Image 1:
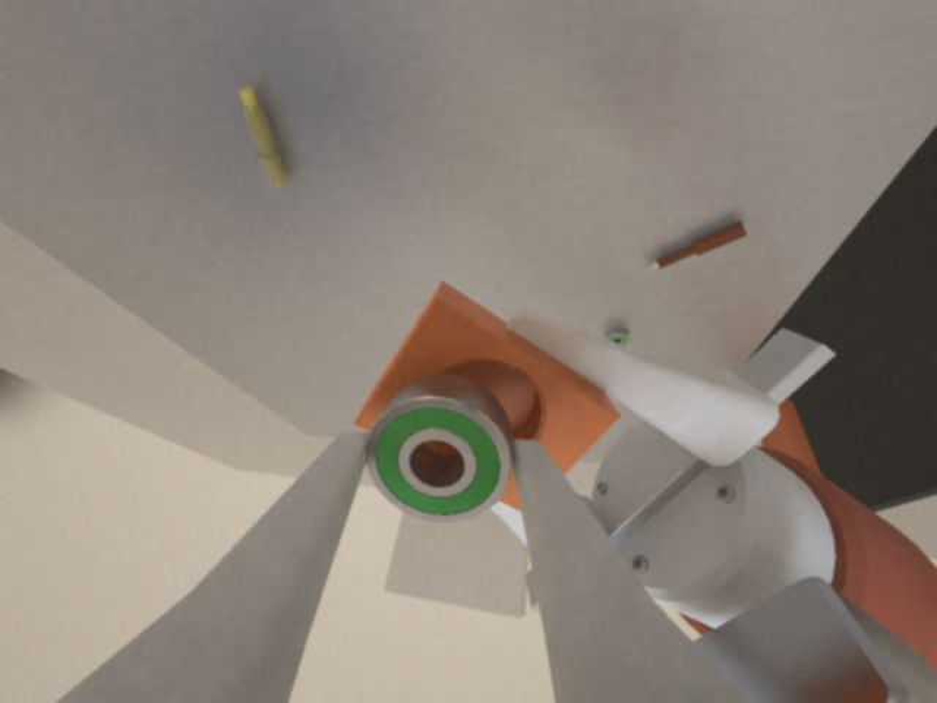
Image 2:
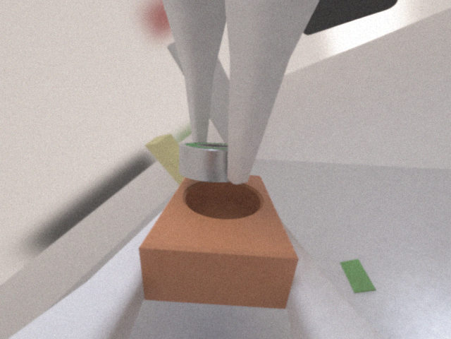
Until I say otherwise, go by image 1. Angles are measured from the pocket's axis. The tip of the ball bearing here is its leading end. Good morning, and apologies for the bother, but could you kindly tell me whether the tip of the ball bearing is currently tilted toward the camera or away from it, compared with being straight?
Away

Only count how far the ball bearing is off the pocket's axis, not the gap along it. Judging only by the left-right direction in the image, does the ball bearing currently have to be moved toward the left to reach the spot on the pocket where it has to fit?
No

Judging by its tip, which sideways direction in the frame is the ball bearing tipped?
Right

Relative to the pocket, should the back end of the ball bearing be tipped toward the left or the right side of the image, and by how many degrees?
Toward the right side, 6 degrees
